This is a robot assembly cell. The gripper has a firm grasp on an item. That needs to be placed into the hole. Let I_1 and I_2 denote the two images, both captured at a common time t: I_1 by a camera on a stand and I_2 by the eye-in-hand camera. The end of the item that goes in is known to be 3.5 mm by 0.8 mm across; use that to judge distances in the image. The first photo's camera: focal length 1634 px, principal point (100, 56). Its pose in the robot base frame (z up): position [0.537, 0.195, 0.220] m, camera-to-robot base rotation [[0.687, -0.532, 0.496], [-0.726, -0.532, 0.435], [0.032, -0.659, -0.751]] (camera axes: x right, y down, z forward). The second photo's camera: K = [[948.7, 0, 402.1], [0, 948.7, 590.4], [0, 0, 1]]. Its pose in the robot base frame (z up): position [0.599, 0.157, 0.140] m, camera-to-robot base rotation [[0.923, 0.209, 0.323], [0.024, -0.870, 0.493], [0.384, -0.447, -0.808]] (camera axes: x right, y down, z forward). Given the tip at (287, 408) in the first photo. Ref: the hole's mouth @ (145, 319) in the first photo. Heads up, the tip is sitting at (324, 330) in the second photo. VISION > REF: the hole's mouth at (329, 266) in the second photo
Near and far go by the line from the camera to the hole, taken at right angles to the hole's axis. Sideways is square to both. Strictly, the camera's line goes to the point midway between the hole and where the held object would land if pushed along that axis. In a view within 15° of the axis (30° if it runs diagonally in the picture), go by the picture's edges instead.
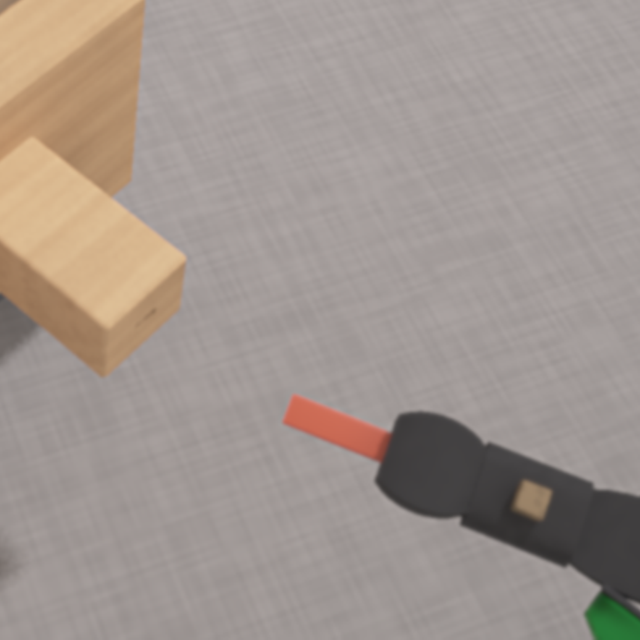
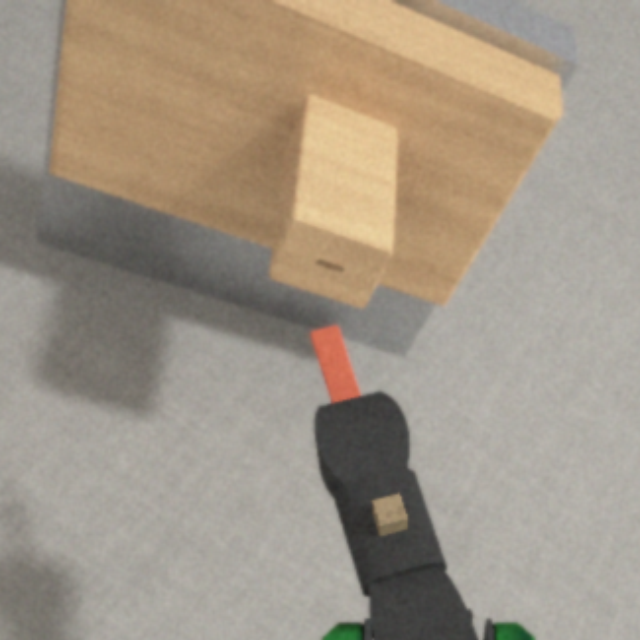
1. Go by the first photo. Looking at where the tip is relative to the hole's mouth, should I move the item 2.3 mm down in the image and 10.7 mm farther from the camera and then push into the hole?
No. Swing the item's rear end 17° down in the image and 11° closer to the camera, pivoting on its tip. Twist it 23° clockwise, as seen from its rear end. Then make that move, and guide it straight in.
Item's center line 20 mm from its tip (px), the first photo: (462, 478)
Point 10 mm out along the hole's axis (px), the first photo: (207, 369)
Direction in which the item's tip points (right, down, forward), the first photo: [-0.92, -0.33, 0.21]
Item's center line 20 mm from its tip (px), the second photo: (371, 477)
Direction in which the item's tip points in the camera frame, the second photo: [-0.29, -0.90, 0.32]
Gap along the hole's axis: 23.0 mm
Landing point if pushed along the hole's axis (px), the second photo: (335, 199)
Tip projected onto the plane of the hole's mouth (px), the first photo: (134, 284)
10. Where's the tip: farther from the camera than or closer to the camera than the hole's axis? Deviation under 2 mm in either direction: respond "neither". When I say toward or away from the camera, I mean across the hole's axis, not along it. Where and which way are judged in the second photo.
Closer
